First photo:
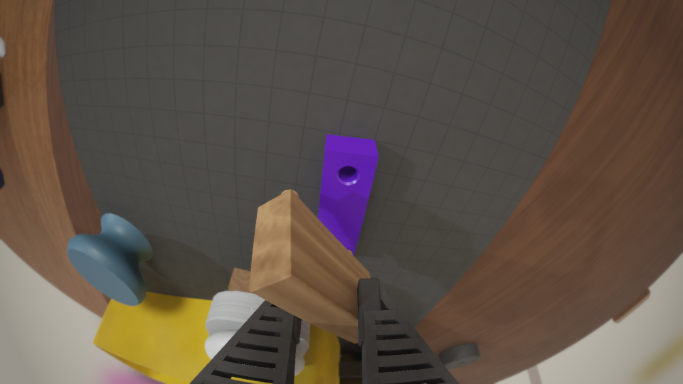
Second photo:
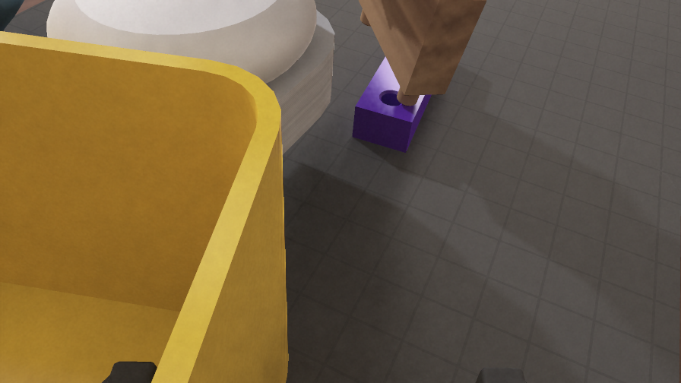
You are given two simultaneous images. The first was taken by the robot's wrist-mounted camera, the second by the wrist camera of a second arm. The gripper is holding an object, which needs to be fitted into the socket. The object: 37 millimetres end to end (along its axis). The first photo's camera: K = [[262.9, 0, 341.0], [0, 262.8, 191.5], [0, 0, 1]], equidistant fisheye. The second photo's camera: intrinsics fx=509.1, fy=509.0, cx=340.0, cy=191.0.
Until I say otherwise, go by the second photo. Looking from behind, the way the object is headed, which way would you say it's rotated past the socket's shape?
Counterclockwise.

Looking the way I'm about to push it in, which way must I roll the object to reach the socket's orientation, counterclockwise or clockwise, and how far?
Clockwise, 36.2°.

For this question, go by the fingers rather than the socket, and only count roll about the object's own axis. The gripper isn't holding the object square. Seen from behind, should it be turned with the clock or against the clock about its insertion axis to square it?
It should be turned with the clock.

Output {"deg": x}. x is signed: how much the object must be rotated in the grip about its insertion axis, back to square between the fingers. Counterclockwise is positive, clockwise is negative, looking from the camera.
{"deg": -29.5}

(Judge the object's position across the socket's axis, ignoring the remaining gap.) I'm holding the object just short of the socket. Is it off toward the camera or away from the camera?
It's off toward the camera.

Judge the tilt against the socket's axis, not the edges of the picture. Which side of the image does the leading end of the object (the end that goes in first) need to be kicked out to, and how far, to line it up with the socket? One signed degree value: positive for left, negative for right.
-7.9°

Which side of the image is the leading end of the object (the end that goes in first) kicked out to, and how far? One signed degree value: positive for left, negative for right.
7.9°

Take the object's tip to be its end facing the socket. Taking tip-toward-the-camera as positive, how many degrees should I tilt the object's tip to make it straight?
2.1 degrees

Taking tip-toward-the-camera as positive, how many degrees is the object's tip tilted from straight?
-2.1 degrees

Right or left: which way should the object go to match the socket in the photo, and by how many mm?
Right, 7.7 mm
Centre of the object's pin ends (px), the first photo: [320, 228]
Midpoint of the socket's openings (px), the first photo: [340, 218]
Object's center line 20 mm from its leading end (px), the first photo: [325, 273]
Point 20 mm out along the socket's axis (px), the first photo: [340, 262]
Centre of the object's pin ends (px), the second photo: [386, 58]
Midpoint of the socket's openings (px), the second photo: [410, 64]
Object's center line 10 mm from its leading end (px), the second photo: [394, 30]
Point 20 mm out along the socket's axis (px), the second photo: [421, 4]
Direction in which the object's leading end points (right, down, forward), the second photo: [-0.19, 0.63, 0.76]
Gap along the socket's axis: 2.3 mm
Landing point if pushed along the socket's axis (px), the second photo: [385, 64]
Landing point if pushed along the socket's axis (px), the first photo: [320, 223]

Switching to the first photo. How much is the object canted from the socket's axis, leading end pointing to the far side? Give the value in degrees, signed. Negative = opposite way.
-1.1
